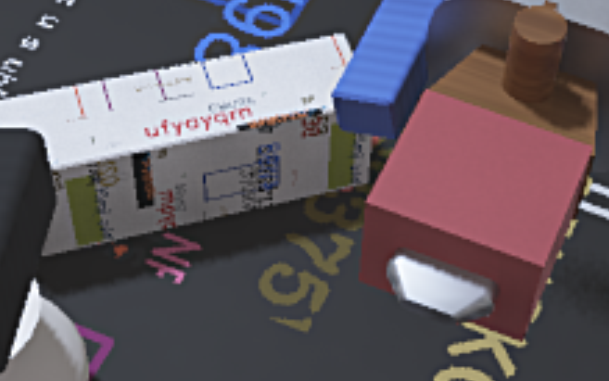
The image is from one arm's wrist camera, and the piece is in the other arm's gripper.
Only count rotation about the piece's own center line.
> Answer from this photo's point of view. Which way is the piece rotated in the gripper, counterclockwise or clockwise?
Clockwise
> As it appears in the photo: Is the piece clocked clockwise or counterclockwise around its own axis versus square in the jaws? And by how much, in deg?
13 degrees clockwise
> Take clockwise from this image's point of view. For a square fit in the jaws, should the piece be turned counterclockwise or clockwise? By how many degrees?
13 degrees counterclockwise
